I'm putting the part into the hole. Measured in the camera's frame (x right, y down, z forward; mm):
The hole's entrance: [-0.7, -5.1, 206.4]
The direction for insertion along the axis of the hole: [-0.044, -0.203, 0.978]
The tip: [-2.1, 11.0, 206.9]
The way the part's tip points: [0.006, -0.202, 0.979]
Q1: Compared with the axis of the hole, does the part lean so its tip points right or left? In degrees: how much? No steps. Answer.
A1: 3° right
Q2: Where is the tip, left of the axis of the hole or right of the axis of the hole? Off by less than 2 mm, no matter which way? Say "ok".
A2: ok
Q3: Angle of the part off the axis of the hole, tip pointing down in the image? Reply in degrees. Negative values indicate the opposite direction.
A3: 0
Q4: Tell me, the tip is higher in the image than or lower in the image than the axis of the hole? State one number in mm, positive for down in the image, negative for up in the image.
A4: 16
